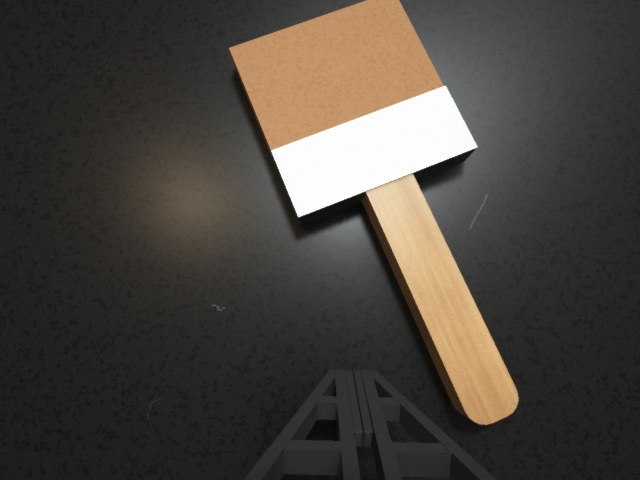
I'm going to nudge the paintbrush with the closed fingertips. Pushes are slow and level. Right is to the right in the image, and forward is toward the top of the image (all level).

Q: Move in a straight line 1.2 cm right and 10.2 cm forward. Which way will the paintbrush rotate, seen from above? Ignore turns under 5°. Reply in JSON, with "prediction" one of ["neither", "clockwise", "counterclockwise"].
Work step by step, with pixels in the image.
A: The push goes from (352, 376) to (379, 95).
In the image, it goes mostly up.
The center of mass is at (373, 159).
The push's line passes through the center of mass.
Pushing up, through the center of mass, slides it with almost no turn.
Answer: {"prediction": "neither"}
